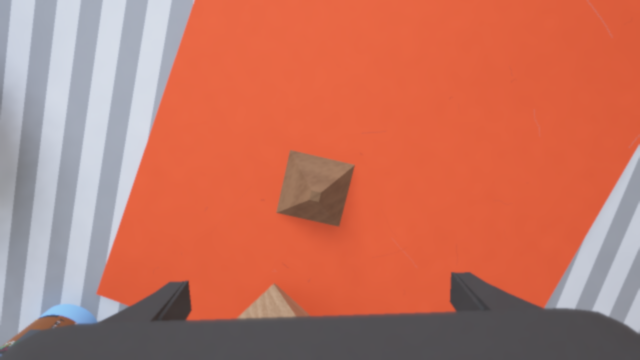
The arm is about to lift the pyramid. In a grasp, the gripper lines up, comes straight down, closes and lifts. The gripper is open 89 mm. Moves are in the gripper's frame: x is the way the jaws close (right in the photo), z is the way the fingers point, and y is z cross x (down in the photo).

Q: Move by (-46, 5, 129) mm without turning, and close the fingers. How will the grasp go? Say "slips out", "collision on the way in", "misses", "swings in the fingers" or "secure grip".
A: collision on the way in

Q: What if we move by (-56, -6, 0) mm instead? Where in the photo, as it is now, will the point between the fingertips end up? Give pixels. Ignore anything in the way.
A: (154, 281)

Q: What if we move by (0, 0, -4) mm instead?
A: (320, 296)

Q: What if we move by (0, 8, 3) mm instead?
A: (321, 306)

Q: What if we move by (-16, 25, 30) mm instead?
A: (284, 311)

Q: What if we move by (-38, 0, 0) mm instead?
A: (210, 294)

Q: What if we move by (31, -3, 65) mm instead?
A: (380, 221)
